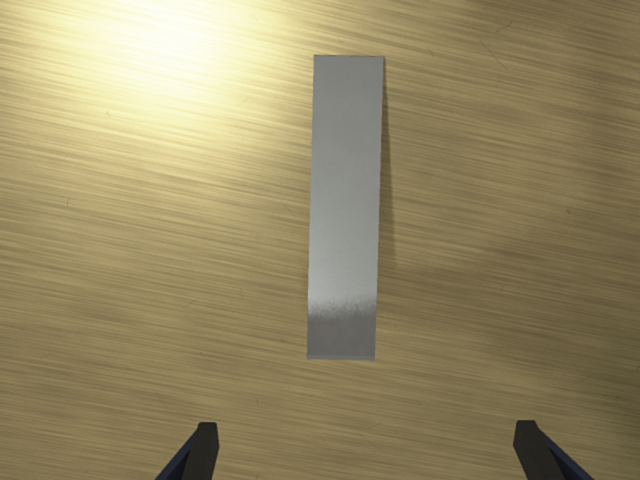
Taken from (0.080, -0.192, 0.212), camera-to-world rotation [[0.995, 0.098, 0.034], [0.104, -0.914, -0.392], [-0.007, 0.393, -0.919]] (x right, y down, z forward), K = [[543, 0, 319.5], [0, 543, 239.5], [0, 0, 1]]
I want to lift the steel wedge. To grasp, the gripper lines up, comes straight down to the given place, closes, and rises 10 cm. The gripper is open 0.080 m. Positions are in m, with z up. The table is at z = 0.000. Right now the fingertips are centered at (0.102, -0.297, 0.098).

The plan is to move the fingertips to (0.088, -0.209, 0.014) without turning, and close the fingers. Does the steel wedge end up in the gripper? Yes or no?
No
